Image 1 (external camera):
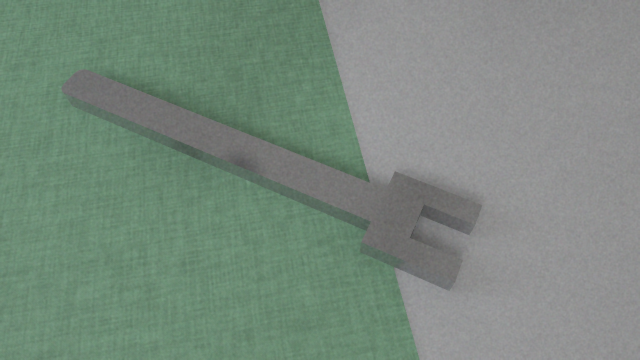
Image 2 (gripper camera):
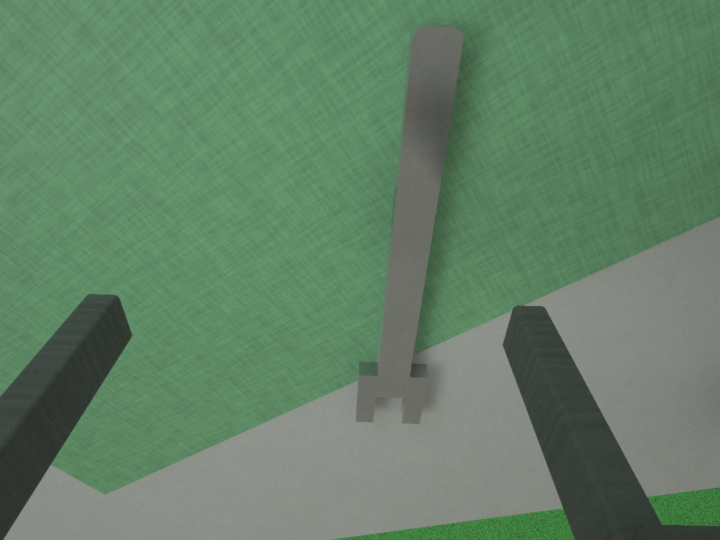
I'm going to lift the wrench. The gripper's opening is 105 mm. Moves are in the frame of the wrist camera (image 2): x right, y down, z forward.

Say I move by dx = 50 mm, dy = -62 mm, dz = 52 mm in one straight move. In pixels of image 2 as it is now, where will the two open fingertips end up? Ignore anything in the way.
[323, 143] and [589, 151]

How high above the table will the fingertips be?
-9 mm

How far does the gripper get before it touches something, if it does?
About 85 mm
